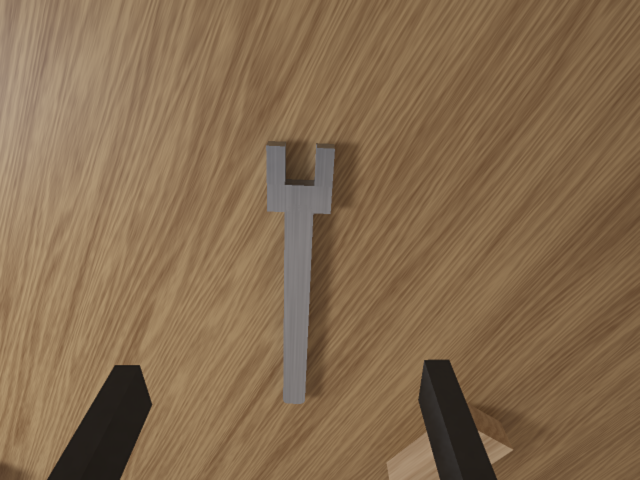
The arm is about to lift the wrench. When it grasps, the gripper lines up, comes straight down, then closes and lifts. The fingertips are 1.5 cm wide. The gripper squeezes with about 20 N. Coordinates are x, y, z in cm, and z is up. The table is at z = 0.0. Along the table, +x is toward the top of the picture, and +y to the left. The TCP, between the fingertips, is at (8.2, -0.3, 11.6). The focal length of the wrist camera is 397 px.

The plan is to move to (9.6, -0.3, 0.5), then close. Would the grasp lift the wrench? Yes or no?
Yes

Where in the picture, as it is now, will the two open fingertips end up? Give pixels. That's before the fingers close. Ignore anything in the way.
(223, 184) and (369, 182)

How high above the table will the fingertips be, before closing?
0.5 cm

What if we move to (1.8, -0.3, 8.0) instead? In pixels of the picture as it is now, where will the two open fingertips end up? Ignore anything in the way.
(210, 425) and (382, 422)

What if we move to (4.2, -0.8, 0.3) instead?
(245, 274) and (373, 272)

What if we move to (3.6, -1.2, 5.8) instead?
(235, 354) and (397, 352)

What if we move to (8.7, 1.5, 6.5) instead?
(144, 266) and (339, 263)

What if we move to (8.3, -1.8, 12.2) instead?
(193, 400) and (484, 395)

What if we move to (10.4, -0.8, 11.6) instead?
(146, 318) and (450, 313)

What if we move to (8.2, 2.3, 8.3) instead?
(102, 308) and (318, 304)
